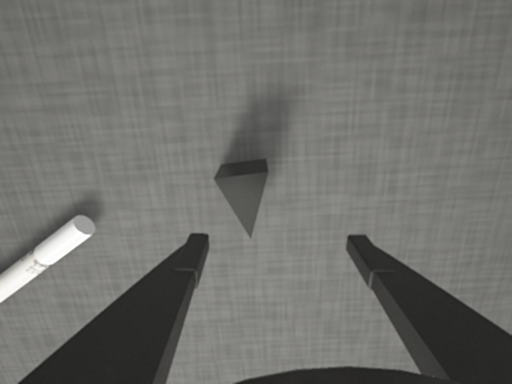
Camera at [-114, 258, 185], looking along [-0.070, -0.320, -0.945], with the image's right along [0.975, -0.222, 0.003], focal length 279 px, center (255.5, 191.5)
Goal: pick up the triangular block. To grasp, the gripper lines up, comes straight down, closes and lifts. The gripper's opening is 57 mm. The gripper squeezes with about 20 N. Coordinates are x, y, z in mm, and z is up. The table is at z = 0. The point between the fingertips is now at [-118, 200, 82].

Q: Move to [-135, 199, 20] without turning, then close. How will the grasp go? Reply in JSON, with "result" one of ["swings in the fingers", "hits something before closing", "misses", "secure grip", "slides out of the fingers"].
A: {"result": "secure grip"}

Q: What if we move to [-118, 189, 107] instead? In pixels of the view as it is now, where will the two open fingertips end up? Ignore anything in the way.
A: [207, 306] and [372, 307]

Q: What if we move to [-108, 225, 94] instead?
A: [211, 191] and [377, 192]

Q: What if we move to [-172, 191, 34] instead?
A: [139, 233] and [233, 233]

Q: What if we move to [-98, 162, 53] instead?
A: [269, 268] and [372, 269]

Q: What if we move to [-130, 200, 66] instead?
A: [189, 230] and [309, 230]

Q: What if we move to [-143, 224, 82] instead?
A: [131, 202] and [275, 203]

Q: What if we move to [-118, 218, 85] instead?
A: [195, 206] and [342, 207]
